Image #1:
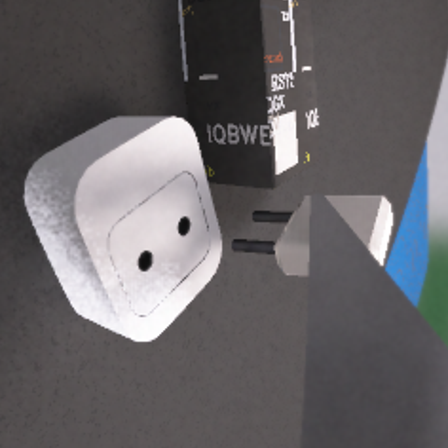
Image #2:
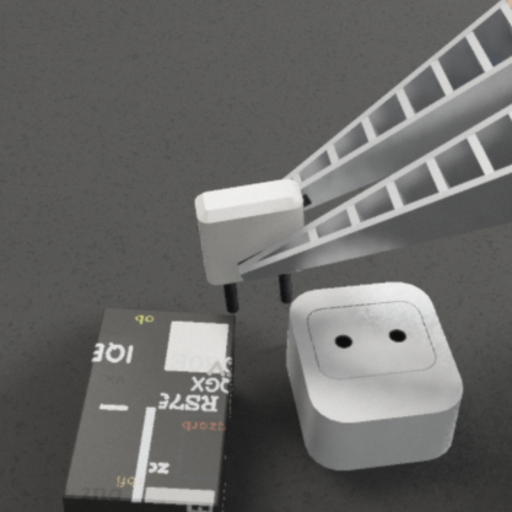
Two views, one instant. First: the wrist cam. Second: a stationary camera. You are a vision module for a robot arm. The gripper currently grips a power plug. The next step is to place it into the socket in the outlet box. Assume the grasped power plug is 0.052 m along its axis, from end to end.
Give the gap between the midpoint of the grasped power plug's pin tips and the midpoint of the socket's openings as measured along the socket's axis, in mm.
3.0 mm
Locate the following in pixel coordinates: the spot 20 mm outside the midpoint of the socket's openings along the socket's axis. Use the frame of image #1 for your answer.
(220, 255)
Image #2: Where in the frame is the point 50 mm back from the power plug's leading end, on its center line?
(248, 199)
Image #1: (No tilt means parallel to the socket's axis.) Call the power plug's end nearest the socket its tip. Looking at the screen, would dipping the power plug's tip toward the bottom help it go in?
No
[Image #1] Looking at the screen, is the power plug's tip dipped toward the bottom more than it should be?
Yes
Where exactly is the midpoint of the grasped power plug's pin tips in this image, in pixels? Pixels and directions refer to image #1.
(244, 229)
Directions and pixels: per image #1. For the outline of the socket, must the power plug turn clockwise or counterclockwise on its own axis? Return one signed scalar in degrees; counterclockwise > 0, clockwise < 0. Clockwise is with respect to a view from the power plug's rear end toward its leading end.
0
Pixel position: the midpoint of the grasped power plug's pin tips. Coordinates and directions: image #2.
(260, 304)
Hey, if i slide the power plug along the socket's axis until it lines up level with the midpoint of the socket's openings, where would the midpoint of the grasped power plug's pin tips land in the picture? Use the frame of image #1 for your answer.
(237, 228)
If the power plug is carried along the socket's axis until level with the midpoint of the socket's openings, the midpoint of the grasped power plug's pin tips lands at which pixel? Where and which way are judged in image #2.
(259, 310)
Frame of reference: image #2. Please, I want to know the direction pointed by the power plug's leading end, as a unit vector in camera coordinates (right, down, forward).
[0.06, 0.76, 0.65]
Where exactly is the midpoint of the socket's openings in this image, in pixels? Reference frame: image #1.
(165, 242)
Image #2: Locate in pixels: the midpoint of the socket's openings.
(370, 338)
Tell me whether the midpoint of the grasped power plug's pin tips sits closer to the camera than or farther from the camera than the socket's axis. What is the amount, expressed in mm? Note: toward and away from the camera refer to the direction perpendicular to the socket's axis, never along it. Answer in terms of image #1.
farther, 38.7 mm
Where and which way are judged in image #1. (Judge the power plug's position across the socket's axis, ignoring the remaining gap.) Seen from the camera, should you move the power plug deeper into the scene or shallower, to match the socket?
Shallower
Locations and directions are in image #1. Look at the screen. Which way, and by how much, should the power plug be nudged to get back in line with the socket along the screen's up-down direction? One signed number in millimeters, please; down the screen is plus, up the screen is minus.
+9.2 mm
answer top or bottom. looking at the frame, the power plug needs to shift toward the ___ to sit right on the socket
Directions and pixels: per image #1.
bottom
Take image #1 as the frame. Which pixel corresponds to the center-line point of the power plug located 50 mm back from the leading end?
(380, 236)
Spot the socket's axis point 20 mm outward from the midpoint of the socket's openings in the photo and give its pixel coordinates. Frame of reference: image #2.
(376, 297)
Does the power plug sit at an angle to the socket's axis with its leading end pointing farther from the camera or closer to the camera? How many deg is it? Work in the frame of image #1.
closer, 4 deg
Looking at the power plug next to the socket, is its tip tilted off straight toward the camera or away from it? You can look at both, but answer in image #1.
Its tip is tilted off toward the camera.
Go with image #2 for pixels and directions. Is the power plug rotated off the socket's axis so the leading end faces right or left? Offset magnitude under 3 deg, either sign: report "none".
right
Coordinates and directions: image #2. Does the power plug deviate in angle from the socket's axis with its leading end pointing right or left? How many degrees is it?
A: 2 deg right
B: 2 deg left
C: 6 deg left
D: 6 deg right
D
